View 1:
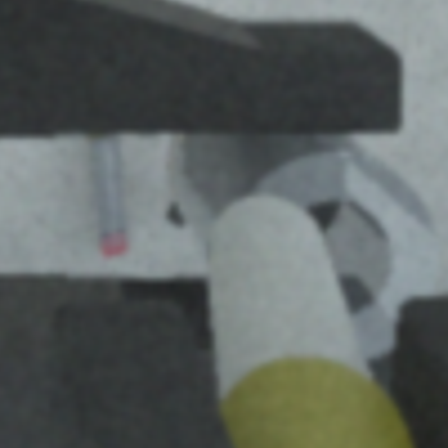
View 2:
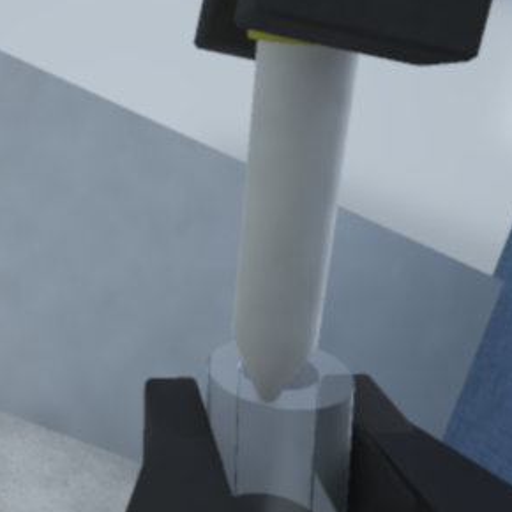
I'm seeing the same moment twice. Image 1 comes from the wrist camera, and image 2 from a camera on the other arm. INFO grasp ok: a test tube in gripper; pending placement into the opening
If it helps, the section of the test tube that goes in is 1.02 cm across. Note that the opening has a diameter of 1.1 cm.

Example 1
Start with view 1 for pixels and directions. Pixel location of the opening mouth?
(334, 258)
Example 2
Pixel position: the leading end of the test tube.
(258, 220)
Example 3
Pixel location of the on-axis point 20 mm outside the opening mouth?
(410, 345)
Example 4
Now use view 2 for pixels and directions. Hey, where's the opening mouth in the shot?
(278, 369)
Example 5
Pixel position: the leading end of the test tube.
(266, 395)
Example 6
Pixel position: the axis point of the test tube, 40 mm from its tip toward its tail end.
(302, 86)
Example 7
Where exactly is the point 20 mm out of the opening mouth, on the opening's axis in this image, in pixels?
(283, 231)
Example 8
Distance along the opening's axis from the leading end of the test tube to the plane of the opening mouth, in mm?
0.4 mm
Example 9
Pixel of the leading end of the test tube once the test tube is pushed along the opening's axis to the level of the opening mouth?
(266, 398)
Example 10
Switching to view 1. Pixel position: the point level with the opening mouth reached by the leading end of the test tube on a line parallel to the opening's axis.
(257, 219)
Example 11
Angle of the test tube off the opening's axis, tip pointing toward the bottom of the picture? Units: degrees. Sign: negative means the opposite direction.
0
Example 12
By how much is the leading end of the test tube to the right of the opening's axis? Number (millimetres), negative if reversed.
-7.3
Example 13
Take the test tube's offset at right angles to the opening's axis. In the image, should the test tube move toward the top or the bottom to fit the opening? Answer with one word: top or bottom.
bottom
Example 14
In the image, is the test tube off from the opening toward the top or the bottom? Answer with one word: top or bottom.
top
